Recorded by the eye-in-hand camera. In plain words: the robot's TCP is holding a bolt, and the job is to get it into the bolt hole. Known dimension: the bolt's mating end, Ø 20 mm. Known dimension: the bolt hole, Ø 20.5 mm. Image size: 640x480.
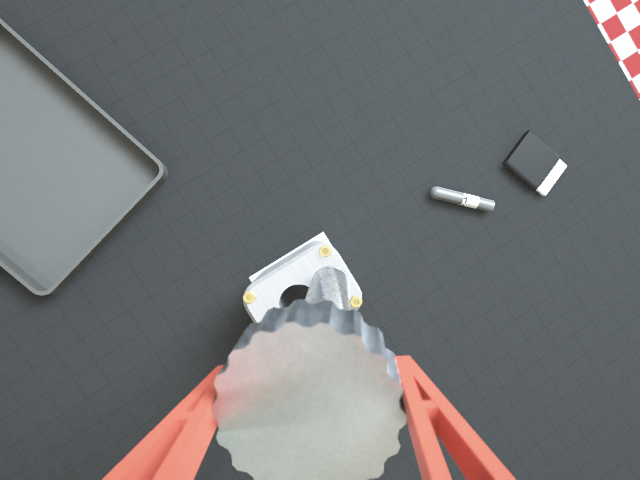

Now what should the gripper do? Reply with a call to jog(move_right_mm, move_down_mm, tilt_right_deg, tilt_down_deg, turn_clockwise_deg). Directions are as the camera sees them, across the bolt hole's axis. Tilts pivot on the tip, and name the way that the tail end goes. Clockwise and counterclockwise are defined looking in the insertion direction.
jog(-16.4, 11.4, 6, -8, 0)
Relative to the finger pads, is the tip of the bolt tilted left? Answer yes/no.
no
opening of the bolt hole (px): (298, 303)
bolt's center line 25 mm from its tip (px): (327, 298)
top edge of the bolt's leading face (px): (330, 266)
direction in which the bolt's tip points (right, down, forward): [0.07, -0.18, 0.98]
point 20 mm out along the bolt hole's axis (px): (298, 310)
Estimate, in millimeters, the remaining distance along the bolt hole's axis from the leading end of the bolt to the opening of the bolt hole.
Can't tell exactly from nearly end-on: roughly 0 to 20 mm. A side view would settle it.
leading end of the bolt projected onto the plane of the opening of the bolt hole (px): (329, 281)
